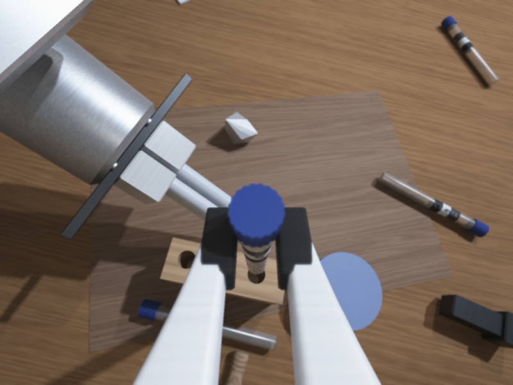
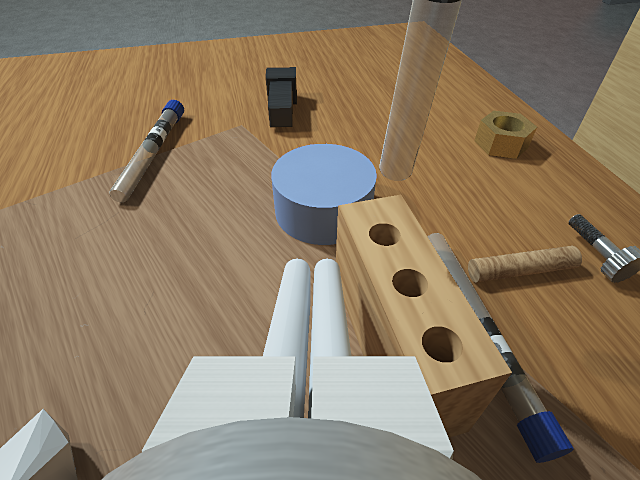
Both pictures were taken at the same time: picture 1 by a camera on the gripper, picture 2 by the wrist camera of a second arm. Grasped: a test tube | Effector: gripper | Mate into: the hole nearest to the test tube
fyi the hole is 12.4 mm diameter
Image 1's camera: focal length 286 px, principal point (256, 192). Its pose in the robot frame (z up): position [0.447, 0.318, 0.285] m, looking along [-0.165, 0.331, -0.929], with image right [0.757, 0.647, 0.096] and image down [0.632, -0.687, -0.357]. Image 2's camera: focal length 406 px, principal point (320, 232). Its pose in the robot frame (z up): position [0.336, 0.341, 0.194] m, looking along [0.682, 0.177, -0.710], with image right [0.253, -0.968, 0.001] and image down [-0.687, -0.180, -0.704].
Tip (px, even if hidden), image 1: (256, 265)
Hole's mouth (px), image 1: (256, 274)
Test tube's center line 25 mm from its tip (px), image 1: (256, 258)
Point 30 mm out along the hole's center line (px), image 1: (261, 269)
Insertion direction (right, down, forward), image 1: [-0.10, 0.36, 0.93]
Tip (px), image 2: (395, 170)
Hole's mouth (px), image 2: (384, 234)
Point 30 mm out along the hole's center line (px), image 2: (394, 171)
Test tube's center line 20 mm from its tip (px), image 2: (408, 117)
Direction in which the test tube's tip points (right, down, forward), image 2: [-0.04, 0.64, 0.77]
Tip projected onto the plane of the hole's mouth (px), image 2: (383, 241)
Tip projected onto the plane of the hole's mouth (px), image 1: (251, 270)
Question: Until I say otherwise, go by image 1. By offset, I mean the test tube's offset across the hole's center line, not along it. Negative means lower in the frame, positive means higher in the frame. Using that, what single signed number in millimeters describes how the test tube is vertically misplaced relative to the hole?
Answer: +2.4 mm
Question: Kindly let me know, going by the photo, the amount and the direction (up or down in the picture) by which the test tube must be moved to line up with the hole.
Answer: Down, 2.4 mm
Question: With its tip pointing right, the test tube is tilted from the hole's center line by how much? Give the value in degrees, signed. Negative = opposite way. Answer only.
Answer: 5
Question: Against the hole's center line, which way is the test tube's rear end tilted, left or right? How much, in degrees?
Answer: 5° left
